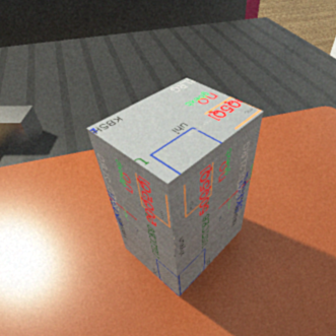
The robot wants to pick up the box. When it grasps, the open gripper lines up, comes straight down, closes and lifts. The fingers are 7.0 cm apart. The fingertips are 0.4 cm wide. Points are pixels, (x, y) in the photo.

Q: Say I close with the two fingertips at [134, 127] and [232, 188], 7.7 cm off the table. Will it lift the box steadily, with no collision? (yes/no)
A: yes
